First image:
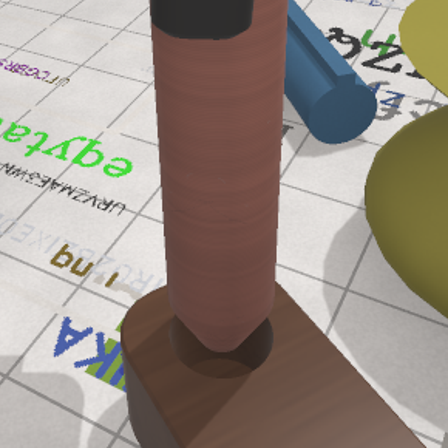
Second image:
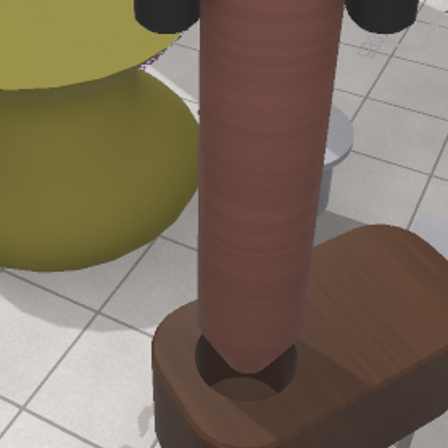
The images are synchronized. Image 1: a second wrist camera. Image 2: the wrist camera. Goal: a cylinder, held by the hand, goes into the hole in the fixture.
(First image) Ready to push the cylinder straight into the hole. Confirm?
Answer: Yes. It's lined up and straight, so slide it straight in.
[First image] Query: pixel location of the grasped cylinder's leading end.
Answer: [221, 333]
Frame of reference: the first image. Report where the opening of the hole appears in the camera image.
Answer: [220, 333]
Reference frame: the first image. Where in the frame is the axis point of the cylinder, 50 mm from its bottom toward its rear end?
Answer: [218, 101]
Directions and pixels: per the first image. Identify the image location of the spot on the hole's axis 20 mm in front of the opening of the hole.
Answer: [220, 252]
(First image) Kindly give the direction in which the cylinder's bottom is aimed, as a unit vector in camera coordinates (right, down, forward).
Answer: [0.07, 0.84, 0.53]
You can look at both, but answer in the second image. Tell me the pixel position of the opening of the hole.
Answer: [246, 355]
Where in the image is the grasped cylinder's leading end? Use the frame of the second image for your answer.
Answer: [247, 354]
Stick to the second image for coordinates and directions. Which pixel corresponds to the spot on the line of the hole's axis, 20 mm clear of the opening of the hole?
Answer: [250, 278]
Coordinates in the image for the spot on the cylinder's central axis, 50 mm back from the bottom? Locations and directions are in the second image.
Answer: [262, 131]
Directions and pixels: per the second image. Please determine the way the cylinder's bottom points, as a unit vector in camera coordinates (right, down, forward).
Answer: [-0.01, 0.81, 0.59]
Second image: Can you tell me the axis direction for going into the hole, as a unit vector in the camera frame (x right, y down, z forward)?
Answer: [0.00, 0.81, 0.59]
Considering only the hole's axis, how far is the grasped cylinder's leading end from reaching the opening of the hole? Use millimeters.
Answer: 0.2 mm
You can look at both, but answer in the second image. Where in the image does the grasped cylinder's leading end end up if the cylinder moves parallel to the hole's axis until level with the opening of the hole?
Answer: [247, 355]
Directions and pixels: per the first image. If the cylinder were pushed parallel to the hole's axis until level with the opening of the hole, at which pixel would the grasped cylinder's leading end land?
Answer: [221, 334]
